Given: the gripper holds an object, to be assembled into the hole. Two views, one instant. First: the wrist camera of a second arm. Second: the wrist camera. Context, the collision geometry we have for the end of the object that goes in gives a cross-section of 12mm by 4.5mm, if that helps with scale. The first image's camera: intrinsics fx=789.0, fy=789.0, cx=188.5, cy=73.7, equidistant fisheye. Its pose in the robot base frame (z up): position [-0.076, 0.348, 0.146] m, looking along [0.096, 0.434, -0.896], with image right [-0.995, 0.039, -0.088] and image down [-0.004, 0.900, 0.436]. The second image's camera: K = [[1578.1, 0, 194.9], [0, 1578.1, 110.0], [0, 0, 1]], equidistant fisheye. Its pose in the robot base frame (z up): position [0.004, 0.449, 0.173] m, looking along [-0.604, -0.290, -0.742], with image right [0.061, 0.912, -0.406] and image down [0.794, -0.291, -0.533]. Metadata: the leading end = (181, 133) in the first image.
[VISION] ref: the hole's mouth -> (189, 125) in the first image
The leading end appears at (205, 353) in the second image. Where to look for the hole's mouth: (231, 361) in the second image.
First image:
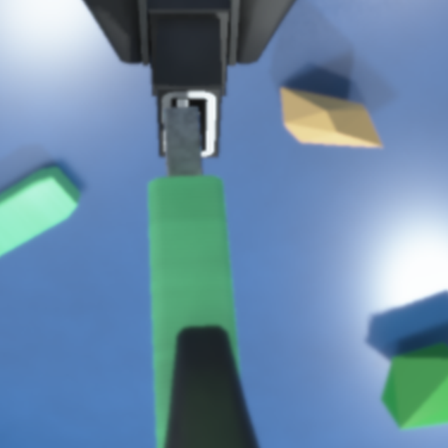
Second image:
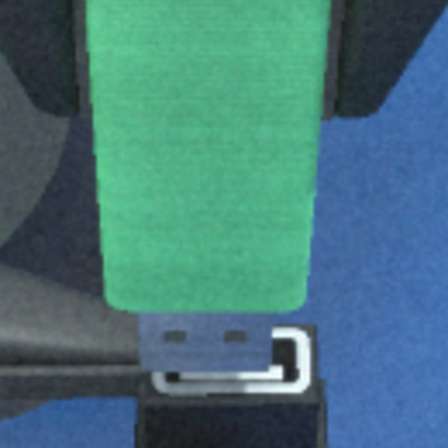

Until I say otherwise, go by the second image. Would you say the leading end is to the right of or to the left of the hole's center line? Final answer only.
Left
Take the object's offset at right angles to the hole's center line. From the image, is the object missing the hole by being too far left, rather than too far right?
Yes
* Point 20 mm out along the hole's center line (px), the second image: (231, 234)
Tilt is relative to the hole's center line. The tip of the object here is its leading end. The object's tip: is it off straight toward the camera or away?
Toward, by 3°.
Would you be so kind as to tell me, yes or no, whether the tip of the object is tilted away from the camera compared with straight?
No
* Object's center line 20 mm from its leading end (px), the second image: (206, 212)
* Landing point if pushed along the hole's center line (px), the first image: (181, 115)
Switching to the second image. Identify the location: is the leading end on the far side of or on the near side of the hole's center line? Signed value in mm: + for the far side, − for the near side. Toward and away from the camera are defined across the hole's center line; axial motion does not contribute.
-1.0
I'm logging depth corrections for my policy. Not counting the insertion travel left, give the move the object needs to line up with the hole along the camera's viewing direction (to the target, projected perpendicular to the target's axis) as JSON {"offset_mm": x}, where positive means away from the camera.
{"offset_mm": 1.0}
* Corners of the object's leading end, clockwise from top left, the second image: (140, 332), (269, 333), (270, 373), (139, 372)
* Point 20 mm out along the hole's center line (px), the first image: (189, 251)
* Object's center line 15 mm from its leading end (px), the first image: (186, 229)
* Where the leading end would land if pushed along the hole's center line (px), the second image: (205, 370)
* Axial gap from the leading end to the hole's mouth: 3.1 mm
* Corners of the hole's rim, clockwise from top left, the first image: (169, 97), (208, 97), (206, 151), (171, 151)
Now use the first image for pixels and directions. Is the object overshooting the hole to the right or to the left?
left
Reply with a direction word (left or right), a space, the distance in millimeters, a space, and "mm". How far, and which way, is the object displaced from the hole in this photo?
left 1.1 mm
